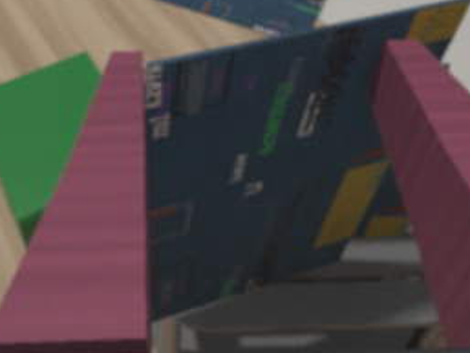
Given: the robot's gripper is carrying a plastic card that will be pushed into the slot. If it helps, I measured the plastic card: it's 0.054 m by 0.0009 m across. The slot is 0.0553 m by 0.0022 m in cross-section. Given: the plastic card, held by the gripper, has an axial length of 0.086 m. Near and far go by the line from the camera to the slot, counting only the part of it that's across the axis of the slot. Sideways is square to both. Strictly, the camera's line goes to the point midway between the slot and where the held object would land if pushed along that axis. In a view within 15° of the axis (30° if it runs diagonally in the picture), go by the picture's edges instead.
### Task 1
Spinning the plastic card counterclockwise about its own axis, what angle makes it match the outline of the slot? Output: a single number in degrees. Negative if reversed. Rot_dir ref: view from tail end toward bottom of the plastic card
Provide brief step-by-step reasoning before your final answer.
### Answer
Across its bottom, its midline runs from (136,326) to (333,261)
Matched to the slot, that would run from (131,292) to (346,292)
So it's rolled about 17° counterclockwise
=> -17
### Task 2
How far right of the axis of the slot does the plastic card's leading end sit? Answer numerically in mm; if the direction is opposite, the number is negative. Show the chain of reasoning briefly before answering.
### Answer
Bottom at (239,292), slot at (310,278)
Gap along the axis ≈ 1.6 mm
Pushed straight in, it lands at (238,295)
Its miss has a component of 64.4 px left
Scale that way ≈ 4.42 px/mm
Offset = 64.4 / 4.42 = 14.6 mm
=> -14.6
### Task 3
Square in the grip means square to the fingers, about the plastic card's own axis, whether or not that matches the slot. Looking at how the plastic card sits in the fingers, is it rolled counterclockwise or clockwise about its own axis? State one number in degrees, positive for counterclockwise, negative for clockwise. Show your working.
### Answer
Across its bottom, its midline runs from (136,326) to (333,261)
Square in the fingers, that would run from (131,292) to (346,292)
So it's rolled about 17° counterclockwise
=> 17
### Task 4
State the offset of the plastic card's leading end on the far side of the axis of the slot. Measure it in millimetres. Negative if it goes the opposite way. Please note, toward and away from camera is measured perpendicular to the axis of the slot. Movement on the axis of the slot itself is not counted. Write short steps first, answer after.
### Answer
Bottom at (239,292), slot at (310,278)
Gap along the axis ≈ 1.6 mm
Pushed straight in, it lands at (238,295)
Its miss has a component of 43.8 px towards the camera
Scale that way ≈ 4.03 px/mm
Offset = 43.8 / 4.03 = 10.9 mm
=> -10.9
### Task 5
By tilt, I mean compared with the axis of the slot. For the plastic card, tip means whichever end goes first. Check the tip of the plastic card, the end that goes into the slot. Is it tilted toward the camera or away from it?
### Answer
Toward the camera
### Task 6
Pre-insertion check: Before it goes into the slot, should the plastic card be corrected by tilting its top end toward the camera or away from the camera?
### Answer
Its top end should be tilted 2° toward the camera.
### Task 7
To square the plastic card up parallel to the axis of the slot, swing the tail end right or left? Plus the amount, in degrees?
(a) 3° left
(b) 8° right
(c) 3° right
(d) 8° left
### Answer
a
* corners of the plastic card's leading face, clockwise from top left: (135,324), (332,259), (334,263), (136,328)
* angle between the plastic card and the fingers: 91°
